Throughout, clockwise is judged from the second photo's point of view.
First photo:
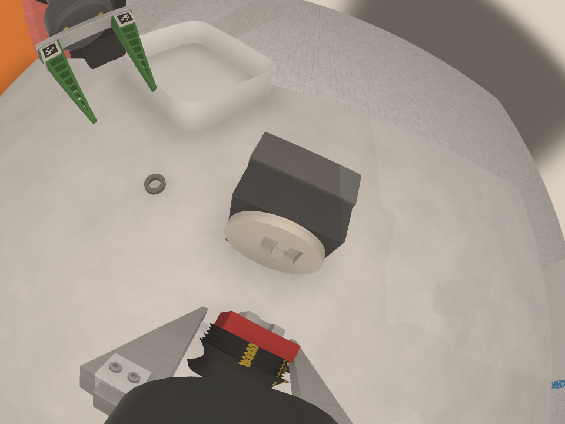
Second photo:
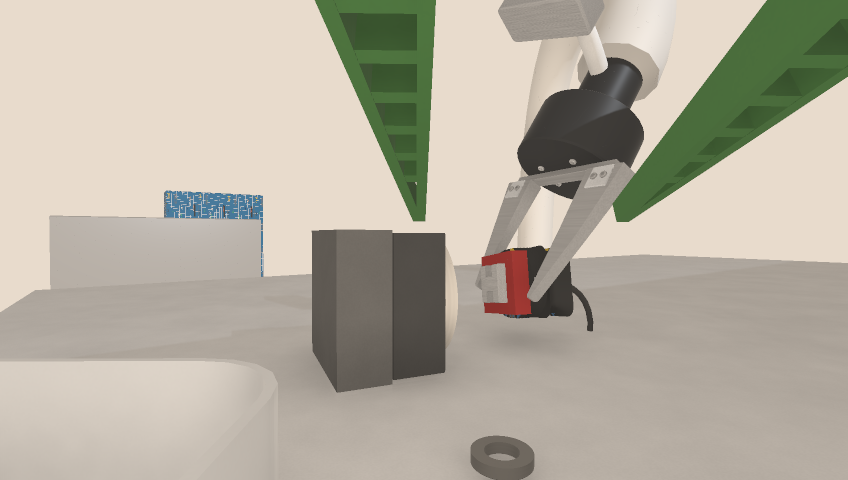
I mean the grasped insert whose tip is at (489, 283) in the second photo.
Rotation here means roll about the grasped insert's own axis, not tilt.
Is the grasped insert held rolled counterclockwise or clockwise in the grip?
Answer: Counterclockwise
